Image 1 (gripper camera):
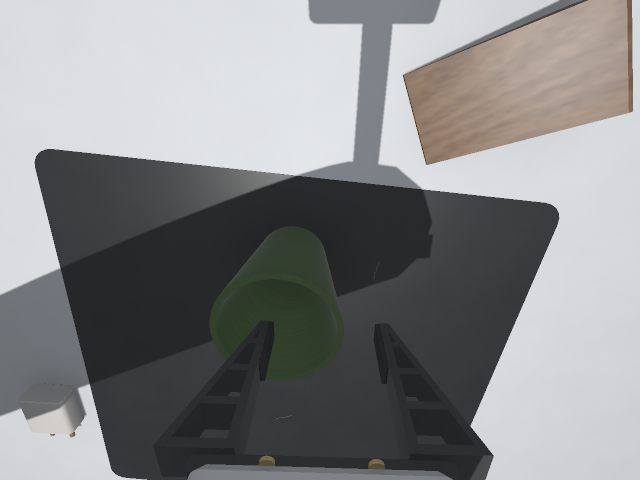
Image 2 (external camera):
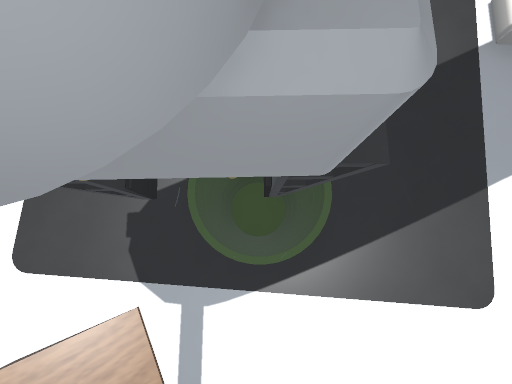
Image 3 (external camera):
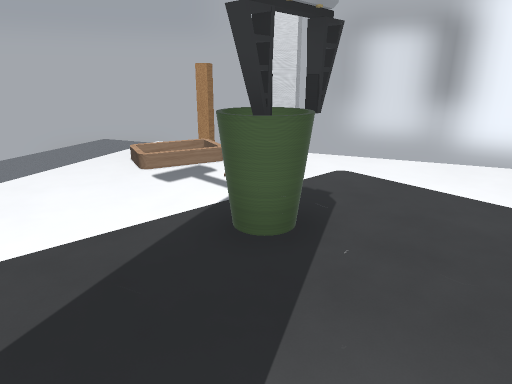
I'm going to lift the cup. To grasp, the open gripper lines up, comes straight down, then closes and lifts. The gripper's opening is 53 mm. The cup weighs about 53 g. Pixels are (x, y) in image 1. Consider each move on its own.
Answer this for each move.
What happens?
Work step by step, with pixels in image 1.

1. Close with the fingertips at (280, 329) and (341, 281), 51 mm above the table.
Way in: a finger hits the cup at (276, 376).
Answer: A finger hits the cup on the way in.

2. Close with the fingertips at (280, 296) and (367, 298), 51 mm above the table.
Way in: clear.
The fingers overlap it by 34 mm from their tips.
Width at the pads: 5 mm
Once gripped, the pads press on it about 10° from head-on.
Weight: about 53 g
Center of mass: (286, 285), 31 mm horizontally from the middle of where it's gripped
The pads can hold that.
Answer: It's held firmly, and lifts cleanly.
